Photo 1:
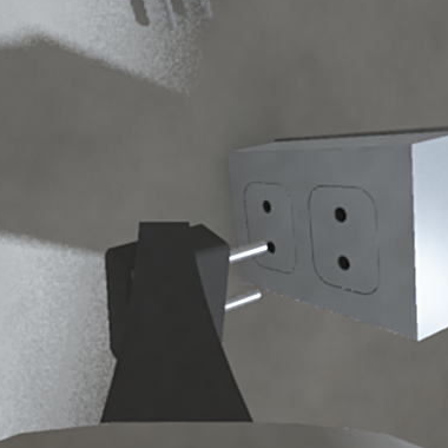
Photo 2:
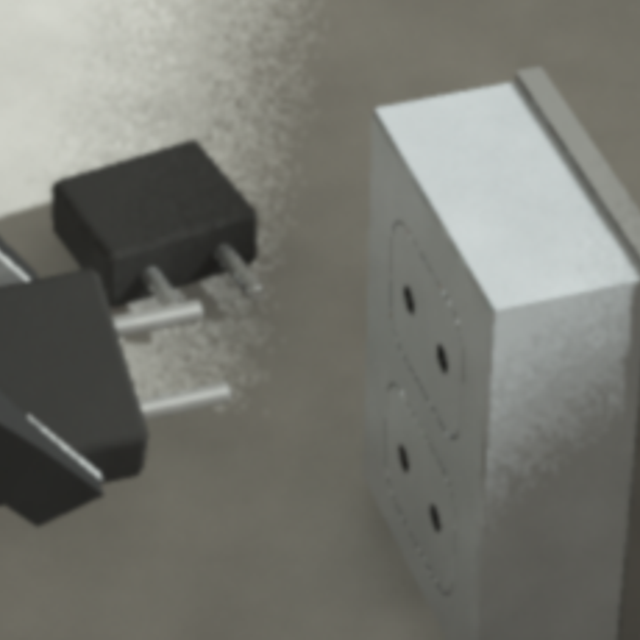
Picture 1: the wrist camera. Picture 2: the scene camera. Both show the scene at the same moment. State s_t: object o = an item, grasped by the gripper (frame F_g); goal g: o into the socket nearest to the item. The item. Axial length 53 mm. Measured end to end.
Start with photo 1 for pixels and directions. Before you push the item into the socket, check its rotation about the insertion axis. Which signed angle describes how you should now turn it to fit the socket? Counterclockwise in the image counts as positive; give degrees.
+19°
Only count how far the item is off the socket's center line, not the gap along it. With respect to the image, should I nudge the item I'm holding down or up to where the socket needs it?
up
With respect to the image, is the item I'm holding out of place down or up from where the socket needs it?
down
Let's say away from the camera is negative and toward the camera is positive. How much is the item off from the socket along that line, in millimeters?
+5.1 mm
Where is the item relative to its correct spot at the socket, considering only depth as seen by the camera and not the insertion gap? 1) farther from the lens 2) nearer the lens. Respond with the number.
2
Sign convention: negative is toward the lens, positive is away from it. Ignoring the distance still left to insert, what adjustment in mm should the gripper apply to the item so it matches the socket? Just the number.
5.1
